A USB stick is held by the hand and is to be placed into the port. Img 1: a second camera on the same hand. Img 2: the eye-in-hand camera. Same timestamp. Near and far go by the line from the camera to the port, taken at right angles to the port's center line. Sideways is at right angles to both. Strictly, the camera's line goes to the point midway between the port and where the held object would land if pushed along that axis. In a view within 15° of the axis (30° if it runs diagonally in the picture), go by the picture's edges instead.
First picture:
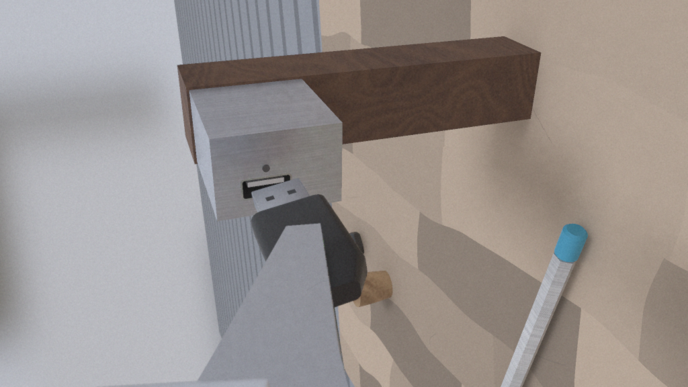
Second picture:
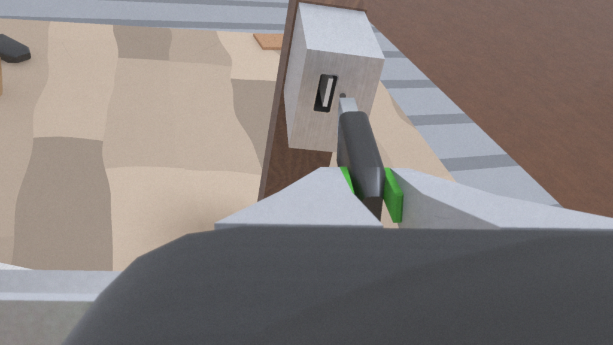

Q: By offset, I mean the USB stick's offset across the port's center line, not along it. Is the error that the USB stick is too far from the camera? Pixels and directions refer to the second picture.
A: Yes

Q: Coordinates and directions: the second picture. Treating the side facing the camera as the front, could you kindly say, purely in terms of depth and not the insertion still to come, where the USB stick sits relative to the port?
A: Behind it

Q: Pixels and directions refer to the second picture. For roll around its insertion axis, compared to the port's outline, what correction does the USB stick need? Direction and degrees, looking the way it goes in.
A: Clockwise 9°

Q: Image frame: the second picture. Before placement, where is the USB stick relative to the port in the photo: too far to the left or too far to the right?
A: It's too far to the right.

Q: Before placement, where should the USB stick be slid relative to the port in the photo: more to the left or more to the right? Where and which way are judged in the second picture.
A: It should be slid more to the left.
